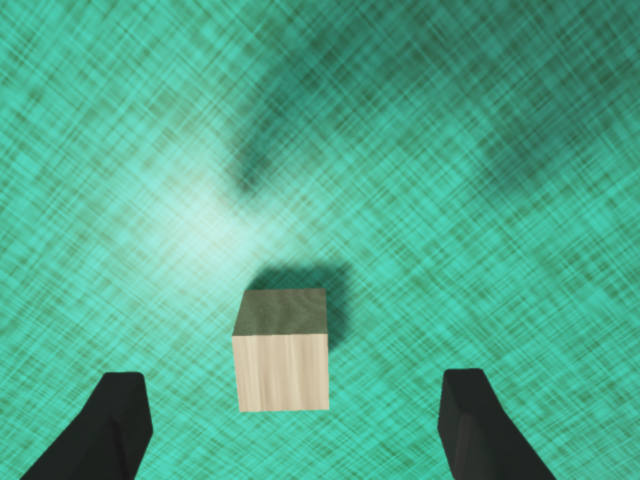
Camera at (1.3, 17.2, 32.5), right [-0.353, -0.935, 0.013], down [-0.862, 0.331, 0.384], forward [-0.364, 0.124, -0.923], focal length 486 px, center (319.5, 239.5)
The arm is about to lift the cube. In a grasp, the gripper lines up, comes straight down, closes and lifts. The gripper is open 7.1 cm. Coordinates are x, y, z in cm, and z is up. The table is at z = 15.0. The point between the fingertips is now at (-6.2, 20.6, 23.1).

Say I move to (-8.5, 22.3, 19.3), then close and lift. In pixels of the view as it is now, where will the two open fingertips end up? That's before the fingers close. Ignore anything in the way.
(171, 391) and (381, 388)

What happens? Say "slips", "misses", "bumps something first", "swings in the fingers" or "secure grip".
misses

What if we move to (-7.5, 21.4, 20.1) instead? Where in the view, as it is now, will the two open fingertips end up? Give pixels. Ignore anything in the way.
(178, 376) and (404, 374)

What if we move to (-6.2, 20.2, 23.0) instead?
(166, 397) and (456, 393)

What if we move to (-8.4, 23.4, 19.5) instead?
(141, 402) and (352, 400)
